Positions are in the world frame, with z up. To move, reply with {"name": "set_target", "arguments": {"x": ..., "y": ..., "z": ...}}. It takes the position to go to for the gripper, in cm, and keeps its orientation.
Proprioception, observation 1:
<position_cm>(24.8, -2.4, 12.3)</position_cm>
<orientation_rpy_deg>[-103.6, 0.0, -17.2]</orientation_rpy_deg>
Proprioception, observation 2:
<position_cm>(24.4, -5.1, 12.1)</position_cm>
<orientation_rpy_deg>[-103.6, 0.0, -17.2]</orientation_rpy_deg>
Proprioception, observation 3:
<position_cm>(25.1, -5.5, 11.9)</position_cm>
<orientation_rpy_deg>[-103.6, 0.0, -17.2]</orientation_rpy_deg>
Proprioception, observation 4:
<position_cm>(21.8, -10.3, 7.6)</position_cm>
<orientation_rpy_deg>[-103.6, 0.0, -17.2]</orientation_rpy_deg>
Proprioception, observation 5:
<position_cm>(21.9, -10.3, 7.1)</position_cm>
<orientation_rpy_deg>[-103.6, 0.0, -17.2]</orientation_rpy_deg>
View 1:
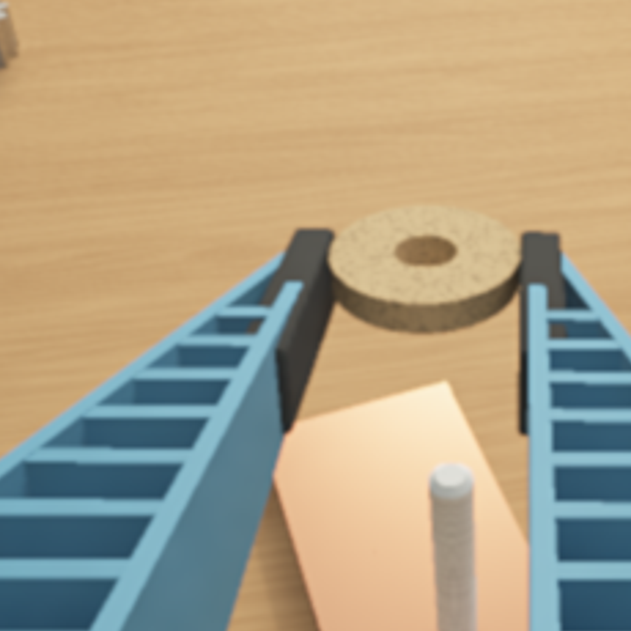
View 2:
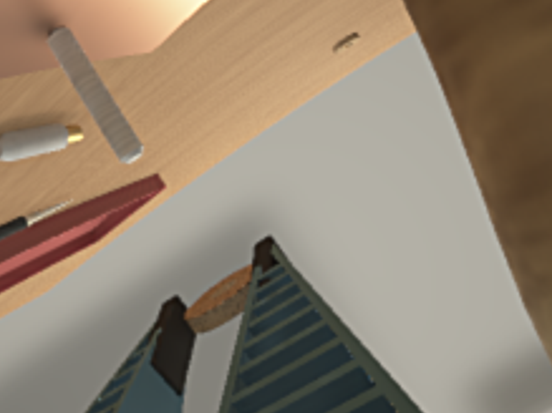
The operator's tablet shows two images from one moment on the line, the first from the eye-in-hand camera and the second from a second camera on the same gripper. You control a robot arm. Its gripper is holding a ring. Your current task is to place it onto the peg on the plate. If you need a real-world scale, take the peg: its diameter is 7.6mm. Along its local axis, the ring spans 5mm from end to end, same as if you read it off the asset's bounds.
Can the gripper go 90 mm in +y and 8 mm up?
{"name": "set_target", "arguments": {"x": 21.9, "y": -1.3, "z": 7.9}}
